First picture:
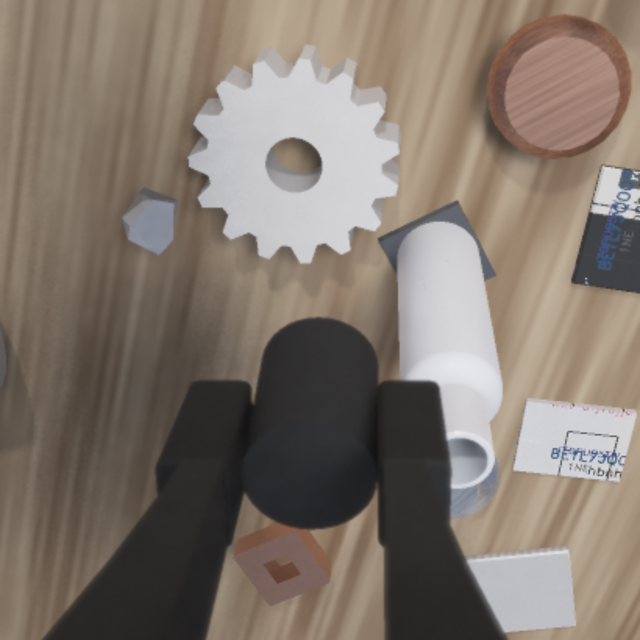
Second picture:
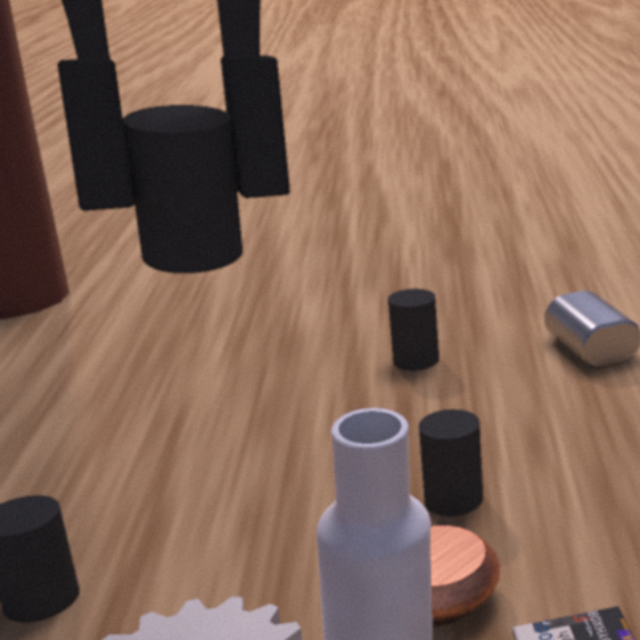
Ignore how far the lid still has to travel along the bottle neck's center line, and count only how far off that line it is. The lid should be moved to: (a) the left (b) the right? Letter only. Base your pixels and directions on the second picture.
b
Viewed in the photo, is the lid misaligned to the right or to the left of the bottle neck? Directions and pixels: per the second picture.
Left
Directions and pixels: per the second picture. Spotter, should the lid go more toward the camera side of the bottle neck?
Yes
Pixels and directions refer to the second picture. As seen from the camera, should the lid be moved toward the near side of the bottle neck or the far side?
near
